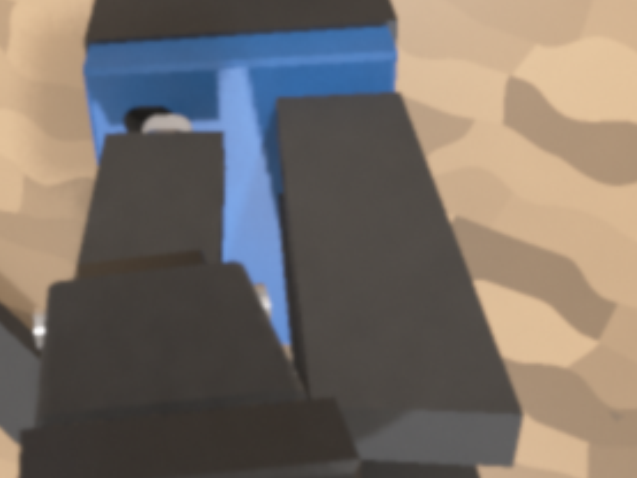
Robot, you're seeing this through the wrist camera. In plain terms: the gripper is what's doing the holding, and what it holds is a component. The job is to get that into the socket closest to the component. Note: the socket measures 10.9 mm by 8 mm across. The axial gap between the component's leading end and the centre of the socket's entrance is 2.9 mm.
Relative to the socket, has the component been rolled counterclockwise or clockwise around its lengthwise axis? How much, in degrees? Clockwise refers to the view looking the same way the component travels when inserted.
0°
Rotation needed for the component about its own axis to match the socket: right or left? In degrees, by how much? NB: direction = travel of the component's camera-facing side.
0°
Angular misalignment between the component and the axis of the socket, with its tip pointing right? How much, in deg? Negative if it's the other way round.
0
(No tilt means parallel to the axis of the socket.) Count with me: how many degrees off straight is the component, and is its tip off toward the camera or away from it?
7 degrees, toward the camera.
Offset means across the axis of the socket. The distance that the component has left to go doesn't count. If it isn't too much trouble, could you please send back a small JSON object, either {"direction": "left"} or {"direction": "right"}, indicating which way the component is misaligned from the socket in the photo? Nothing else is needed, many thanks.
{"direction": "right"}
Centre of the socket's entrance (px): (149, 122)
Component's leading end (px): (168, 128)
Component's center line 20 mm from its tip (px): (159, 197)
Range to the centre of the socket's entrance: 16.6 cm
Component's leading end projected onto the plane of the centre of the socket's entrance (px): (169, 121)
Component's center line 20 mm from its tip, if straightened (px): (161, 186)
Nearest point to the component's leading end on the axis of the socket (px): (148, 129)
